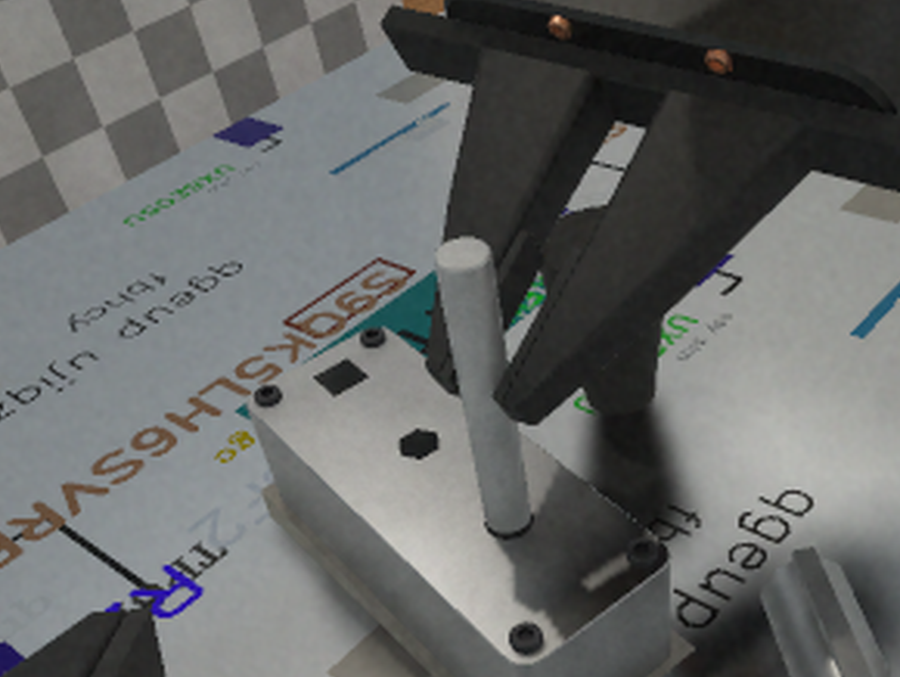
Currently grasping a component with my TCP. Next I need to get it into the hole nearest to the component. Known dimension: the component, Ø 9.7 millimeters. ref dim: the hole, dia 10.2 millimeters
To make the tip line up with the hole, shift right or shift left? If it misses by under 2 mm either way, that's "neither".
neither
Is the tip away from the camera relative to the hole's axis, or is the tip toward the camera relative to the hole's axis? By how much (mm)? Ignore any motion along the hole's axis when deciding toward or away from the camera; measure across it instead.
0.0 mm
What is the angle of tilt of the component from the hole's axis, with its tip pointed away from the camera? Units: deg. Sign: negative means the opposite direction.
0
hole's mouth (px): (509, 521)
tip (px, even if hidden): (508, 516)
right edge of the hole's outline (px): (533, 517)
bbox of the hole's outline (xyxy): [484, 503, 533, 539]
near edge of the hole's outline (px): (512, 539)
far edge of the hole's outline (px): (506, 503)
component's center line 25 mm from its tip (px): (493, 429)
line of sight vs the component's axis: 42°
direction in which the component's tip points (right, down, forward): [0.08, 0.69, 0.72]
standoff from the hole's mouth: 1.4 mm
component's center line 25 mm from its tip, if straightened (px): (493, 429)
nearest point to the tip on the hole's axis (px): (508, 516)
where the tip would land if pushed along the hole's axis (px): (509, 521)
